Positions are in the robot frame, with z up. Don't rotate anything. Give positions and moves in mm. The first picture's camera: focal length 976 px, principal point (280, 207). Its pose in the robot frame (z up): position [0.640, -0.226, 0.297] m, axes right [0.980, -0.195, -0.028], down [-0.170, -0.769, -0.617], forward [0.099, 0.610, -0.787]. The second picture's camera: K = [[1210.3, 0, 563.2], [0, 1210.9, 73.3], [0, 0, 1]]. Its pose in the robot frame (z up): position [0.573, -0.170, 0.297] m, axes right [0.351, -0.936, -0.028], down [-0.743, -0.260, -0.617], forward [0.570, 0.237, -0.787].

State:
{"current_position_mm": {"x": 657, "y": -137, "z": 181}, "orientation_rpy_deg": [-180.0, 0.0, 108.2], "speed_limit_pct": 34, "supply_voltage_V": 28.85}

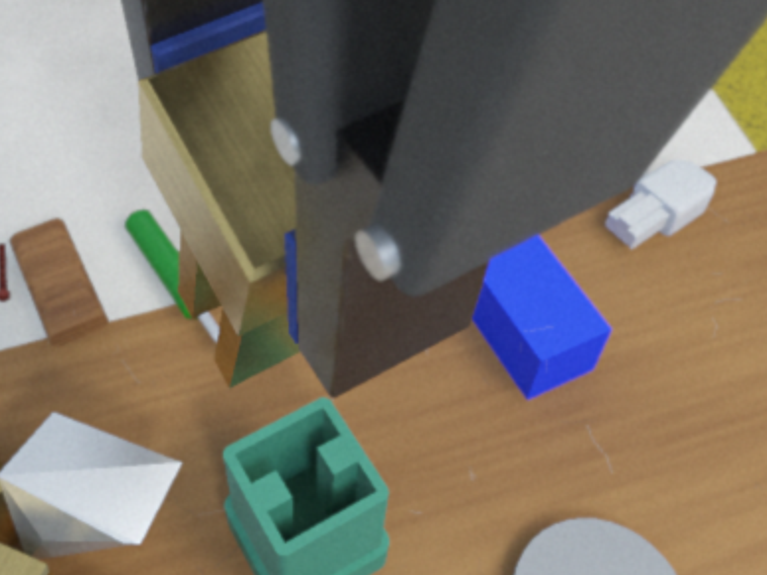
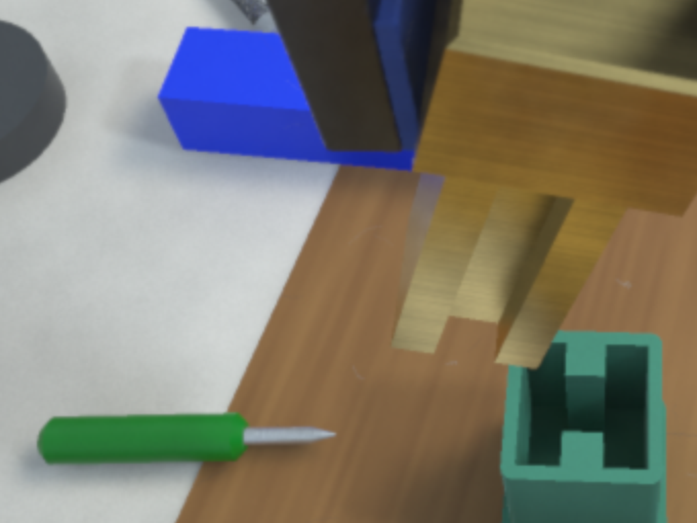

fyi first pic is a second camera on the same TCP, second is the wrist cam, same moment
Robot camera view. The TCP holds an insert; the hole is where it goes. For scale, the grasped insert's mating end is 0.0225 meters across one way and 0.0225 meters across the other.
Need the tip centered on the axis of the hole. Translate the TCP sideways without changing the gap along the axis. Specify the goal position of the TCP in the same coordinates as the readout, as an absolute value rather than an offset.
{"x": 664, "y": -153, "z": 181}
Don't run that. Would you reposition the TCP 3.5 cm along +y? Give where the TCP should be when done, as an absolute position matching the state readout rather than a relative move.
{"x": 657, "y": -102, "z": 181}
